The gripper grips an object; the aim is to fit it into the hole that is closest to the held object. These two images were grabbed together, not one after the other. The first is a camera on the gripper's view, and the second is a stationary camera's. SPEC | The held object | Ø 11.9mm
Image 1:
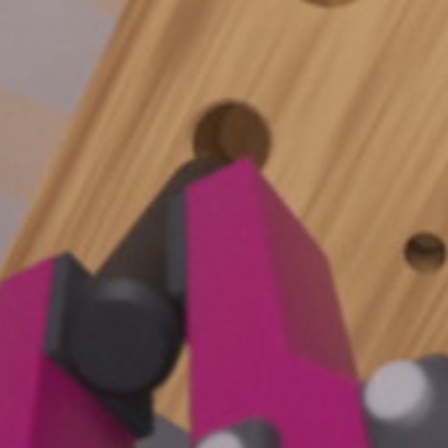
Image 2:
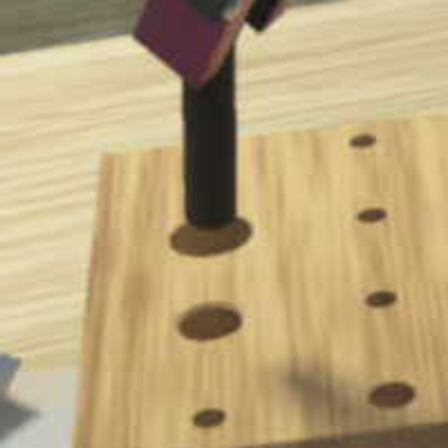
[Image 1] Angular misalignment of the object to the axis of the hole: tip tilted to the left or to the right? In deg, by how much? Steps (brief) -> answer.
Tip at [205, 192]
50 mm back along its center line: [151, 285]
If it were straight, that would be at [101, 252]
The difference has a component of 49.5 px to the right
At about 8.45 px/mm, that's 49.5 / 8.45 = 5.9 mm
Its back end leans asin(5.9 / 50) = 7° that way, so its tip points to the left
=> left, 7°
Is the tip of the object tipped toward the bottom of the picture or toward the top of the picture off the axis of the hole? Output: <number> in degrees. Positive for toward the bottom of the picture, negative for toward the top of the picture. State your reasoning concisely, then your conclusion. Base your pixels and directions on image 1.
Tip at [205, 192]
50 mm back along its center line: [151, 285]
If it were straight, that would be at [101, 252]
The difference has a component of 30.5 px toward the bottom of the picture
At about 8.83 px/mm, that's 30.5 / 8.83 = 3.5 mm
Its back end leans asin(3.5 / 50) = 4° that way, so its tip points toward the top of the picture
=> -4
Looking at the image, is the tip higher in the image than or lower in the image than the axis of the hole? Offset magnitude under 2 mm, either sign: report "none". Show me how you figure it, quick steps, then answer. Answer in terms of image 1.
Tip at [205, 192], hole at [229, 144]
Gap along the axis ≈ 28.0 mm
Pushed straight in, it lands at [241, 171]
Its miss has a component of 26.9 px toward the bottom of the picture
Scale that way ≈ 5.43 px/mm
Offset = 26.9 / 5.43 = 5.0 mm
=> lower
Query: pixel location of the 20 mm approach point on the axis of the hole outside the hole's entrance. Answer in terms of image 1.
[203, 155]
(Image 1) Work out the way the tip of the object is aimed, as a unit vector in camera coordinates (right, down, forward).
[0.15, -0.12, 0.98]
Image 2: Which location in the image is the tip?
[210, 221]
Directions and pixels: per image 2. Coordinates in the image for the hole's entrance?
[210, 320]
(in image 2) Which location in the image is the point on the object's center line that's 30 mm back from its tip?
[209, 101]
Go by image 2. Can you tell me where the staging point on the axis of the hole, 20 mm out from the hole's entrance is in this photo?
[197, 246]
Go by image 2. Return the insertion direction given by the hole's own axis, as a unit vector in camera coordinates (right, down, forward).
[0.09, 0.86, 0.50]
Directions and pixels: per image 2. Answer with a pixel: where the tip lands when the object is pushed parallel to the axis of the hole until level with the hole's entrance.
[228, 326]
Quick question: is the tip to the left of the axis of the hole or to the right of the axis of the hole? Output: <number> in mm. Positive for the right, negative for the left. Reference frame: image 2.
+3.9
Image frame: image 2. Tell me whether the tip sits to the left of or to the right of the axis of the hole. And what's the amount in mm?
right, 3.9 mm
